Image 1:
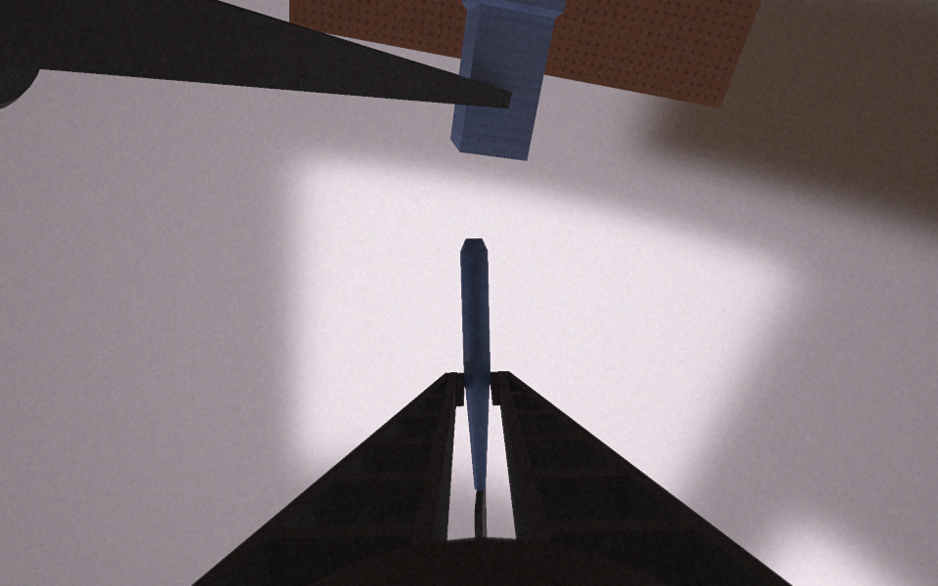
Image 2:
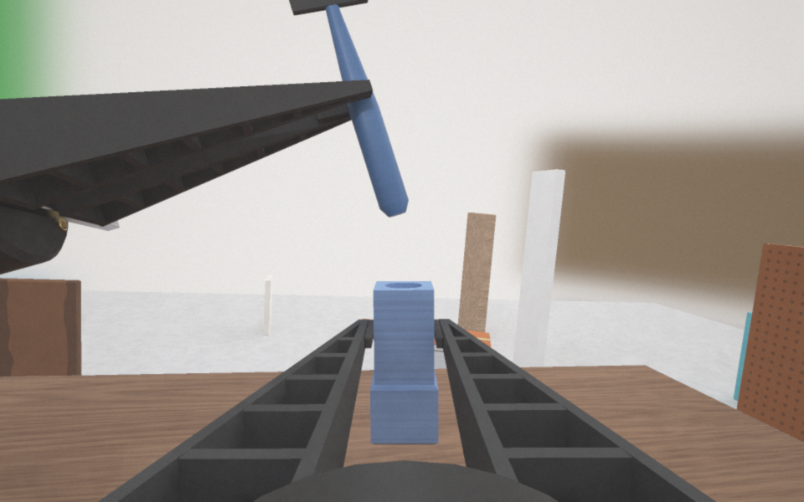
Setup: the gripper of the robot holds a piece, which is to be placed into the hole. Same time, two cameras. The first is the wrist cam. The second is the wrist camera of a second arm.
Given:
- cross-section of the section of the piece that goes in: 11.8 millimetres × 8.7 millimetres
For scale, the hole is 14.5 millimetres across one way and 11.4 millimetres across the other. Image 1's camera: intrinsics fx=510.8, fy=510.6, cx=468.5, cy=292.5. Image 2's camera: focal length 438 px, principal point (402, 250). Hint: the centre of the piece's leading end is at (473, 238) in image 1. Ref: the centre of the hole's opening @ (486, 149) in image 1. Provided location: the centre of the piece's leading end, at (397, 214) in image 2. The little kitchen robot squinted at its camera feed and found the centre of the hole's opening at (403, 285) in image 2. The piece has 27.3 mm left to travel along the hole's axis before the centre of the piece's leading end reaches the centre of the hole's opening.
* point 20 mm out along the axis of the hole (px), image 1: (476, 214)
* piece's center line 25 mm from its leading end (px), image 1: (475, 316)
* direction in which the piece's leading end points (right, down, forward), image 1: [-0.03, -0.99, -0.15]
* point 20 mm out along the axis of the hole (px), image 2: (403, 233)
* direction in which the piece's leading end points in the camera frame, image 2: [0.30, 0.95, -0.03]
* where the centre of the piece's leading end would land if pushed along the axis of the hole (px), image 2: (397, 285)
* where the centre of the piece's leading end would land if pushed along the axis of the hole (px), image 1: (488, 150)
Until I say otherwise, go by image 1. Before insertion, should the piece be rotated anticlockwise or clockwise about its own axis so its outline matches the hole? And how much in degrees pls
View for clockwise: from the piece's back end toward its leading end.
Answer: 13.4° clockwise
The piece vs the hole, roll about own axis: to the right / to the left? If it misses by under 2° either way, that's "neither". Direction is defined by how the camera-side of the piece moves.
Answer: left
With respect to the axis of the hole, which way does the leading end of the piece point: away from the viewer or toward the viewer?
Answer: away
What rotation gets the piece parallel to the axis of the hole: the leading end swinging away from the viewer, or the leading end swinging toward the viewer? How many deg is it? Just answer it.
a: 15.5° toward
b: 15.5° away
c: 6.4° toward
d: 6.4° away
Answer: a
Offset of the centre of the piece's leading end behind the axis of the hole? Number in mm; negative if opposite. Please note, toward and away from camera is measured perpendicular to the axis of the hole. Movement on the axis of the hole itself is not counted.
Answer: -2
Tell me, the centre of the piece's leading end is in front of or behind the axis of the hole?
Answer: in front
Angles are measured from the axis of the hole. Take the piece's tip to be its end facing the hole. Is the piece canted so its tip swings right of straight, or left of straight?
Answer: Left
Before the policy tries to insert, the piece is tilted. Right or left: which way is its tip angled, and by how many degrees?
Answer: Left, 10.7 degrees
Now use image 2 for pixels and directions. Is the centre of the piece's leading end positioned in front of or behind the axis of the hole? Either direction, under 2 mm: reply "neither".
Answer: neither
